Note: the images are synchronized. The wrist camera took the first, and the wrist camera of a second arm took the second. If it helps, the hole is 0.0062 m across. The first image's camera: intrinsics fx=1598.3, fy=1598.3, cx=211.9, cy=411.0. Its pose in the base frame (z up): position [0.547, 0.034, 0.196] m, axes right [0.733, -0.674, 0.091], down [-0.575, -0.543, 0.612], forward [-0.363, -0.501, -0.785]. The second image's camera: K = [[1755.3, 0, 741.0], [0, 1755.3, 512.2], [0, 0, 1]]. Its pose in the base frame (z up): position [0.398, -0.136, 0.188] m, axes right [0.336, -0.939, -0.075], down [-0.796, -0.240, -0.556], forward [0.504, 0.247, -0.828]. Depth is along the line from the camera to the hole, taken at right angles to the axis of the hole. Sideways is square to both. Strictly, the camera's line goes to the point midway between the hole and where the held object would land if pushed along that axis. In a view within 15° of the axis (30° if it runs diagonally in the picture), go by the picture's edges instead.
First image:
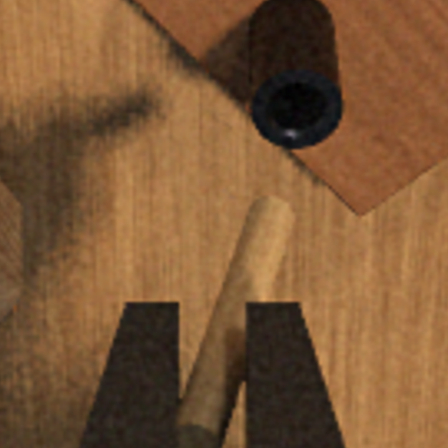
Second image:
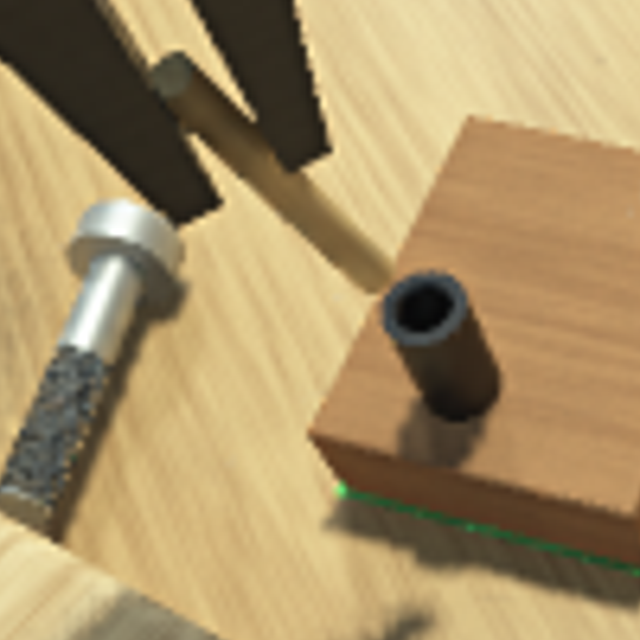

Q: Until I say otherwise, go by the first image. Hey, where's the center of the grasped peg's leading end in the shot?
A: (271, 215)
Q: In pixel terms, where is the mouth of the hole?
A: (297, 109)
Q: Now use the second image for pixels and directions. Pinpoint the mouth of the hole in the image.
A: (423, 307)
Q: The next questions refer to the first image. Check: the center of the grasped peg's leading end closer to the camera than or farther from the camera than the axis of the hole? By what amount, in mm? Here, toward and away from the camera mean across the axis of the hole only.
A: farther, 4 mm
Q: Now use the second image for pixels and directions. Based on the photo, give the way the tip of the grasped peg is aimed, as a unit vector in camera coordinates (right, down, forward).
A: [0.31, 0.35, 0.88]
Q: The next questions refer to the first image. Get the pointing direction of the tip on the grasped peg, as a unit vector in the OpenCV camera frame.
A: [0.21, -0.65, 0.73]
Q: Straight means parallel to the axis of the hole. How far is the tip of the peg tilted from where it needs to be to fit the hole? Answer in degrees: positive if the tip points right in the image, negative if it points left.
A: +12°
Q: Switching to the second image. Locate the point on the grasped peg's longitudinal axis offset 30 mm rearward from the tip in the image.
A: (216, 120)
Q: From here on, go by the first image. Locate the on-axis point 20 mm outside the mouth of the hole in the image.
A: (304, 213)
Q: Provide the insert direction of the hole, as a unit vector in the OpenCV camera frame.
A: [0.00, -0.68, 0.73]
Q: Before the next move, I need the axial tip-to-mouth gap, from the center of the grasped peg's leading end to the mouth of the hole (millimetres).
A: 15 mm
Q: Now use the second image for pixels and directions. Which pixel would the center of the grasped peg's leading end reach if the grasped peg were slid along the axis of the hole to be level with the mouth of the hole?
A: (412, 345)
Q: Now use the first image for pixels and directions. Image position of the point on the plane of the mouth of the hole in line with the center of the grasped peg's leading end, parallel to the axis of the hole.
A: (267, 141)
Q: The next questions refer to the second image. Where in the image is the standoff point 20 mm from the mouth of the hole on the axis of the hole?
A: (371, 203)
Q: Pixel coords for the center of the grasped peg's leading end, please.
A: (374, 273)
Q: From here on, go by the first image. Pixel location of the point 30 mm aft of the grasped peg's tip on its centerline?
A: (211, 393)
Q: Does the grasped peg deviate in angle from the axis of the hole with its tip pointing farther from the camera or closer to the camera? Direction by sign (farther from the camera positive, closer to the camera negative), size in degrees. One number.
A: 2
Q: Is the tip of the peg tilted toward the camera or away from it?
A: away
